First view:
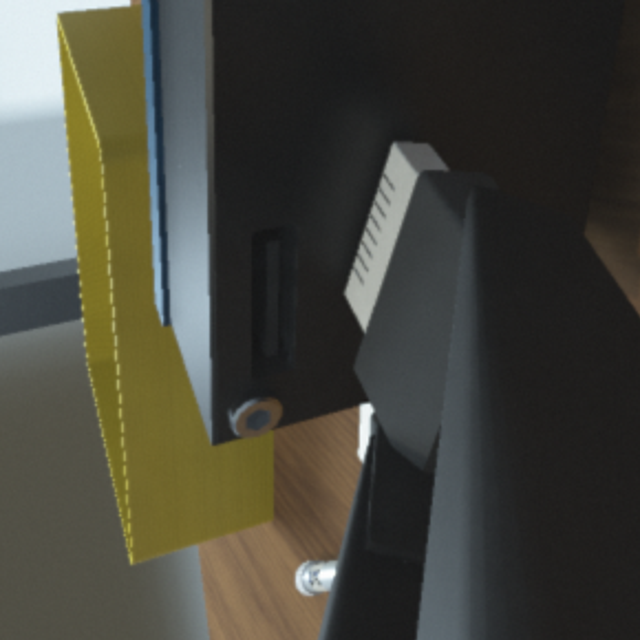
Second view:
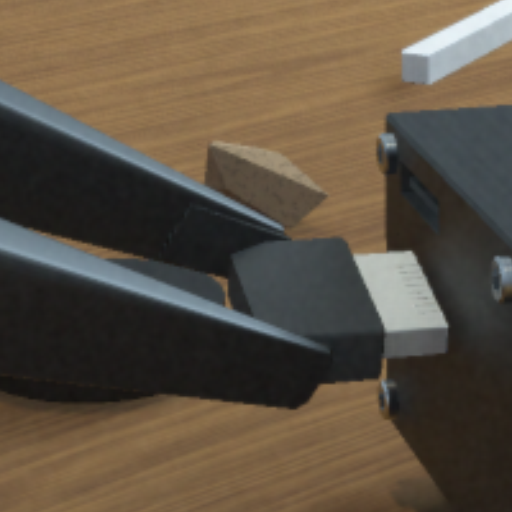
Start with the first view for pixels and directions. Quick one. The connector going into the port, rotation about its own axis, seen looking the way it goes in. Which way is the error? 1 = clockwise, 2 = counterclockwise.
1

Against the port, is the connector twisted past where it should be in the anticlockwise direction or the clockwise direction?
clockwise

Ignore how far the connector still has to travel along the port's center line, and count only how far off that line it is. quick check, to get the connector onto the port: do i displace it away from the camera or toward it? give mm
away from the camera, 3.7 mm

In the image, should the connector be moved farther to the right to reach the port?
No

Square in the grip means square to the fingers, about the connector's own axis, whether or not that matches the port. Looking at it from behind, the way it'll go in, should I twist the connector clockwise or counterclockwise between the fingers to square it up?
clockwise

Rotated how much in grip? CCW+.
+3°
